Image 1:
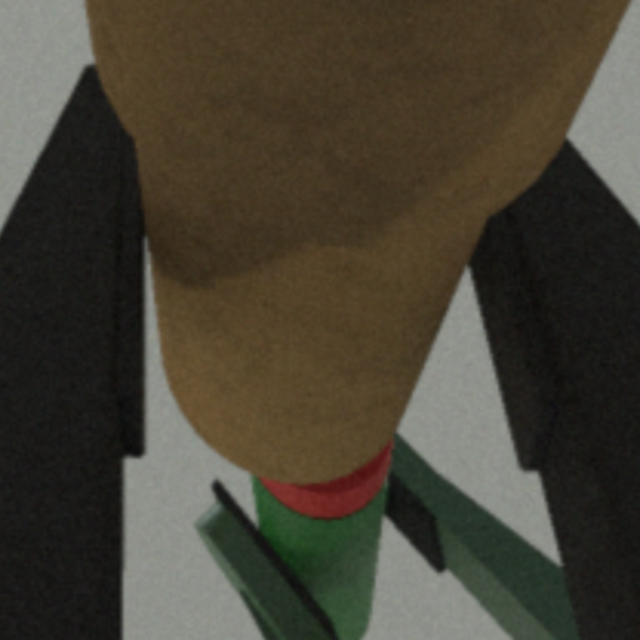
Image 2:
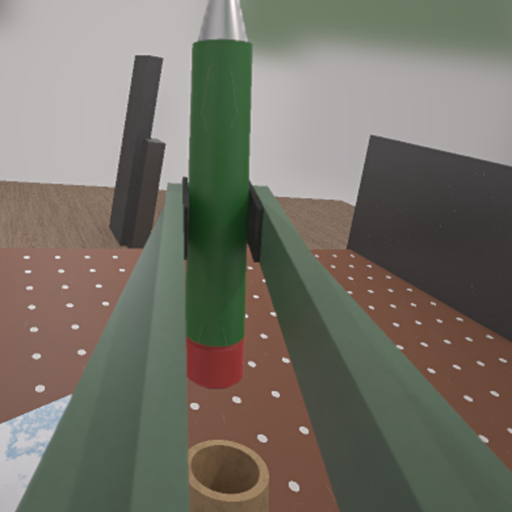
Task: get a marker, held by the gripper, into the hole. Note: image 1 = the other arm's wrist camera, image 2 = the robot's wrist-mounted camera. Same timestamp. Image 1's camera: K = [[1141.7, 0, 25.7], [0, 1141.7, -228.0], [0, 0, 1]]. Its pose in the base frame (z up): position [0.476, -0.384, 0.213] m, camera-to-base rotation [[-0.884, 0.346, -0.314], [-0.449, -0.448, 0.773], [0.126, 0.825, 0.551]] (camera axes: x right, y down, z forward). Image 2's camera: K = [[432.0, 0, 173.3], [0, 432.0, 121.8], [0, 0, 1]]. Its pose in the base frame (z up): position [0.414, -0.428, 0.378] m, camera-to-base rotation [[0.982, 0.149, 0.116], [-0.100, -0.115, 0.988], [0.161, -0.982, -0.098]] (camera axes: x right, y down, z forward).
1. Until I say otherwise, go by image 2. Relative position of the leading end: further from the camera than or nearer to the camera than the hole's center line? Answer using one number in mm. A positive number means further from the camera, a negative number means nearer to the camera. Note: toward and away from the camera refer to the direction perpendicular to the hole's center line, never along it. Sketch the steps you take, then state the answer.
Image 2: leading end at (212, 373), hole at (224, 467)
Image 1: leading end at (316, 404), hole at (283, 341)
Let g be the gap along the axis, d the offset away from image 2's camera, and s the offset to the right in image 2
s ≈ -3.2 mm
In image 2 it looks 15.6 mm out along the axis: 0.84 g + 0.55 d + 0.01 s = 15.6
In image 1 it looks 3.4 mm across the axis (right is positive): -0.85 d - 0.52 s = 3.4
Solving: g = 19.9 mm, d = -2.0 mm
Final answer: -2.0
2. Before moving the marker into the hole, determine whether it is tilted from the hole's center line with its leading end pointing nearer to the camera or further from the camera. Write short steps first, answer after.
If it were straight, the marker would be seen about 65° from end-on
It's seen about 60° from end-on
Its tail end leans 65 - 60 = 5° nearer to the camera, so its leading end points further from the camera
Final answer: Further
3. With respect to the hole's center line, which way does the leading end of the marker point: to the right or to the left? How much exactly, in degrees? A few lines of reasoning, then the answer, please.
Leading end at (212, 373)
50 mm back along its center line: (219, 142)
If it were straight, that would be at (220, 142)
The difference has a component of 0.3 px to the left
At about 4.54 px/mm, that's 0.3 / 4.54 = 0.1 mm
Its tail end leans asin(0.1 / 50) = 0° that way
Final answer: 0 degrees
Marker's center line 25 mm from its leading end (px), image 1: (317, 489)
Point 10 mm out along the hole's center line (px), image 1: (278, 380)
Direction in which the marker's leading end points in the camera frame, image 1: [-0.18, -0.72, -0.67]
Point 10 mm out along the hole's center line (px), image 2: (226, 418)
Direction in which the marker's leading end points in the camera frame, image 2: [-0.03, 1.00, -0.01]
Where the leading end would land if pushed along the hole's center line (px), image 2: (209, 472)
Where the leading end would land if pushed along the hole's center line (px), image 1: (332, 329)
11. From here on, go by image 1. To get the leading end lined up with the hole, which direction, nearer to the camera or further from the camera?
Nearer
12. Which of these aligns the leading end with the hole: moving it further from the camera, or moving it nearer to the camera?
Nearer
